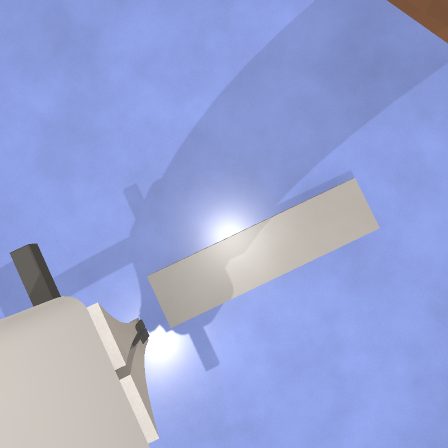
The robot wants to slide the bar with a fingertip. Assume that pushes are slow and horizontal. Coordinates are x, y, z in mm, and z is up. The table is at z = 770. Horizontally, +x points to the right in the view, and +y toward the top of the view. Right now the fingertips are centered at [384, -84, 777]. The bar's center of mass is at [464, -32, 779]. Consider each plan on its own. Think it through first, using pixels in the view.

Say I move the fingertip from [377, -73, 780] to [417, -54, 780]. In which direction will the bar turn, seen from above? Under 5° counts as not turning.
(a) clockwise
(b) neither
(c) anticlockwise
Center of mass: [261, 251]
Path: [128, 314] to [189, 285]
The line of the push goes through the center of mass.
That leaves almost no lever to turn it.
Answer: b

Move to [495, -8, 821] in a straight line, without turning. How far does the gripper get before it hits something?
Path of the gripper's tip: [141, 329] to [332, 209]
Height above the table: 7 mm to 51 mm
After 19 mm, a finger hits the bar at [166, 318].
Answer: About 19 mm

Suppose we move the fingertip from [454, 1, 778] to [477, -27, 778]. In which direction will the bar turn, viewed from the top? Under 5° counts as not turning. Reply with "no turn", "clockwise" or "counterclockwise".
Center of mass: [261, 251]
Path: [245, 201] to [280, 243]
Looking along the push, its line passes 13 mm left of the center of mass.
Pushing on the left turns it clockwise.
Answer: clockwise

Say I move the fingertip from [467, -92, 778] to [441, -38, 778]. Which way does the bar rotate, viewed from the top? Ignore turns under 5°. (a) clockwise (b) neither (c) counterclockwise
Center of mass: [261, 251]
Path: [266, 342] to [227, 259]
Looking along the push, its line passes 23 mm left of the center of mass.
Pushing on the left turns it clockwise.
Answer: a
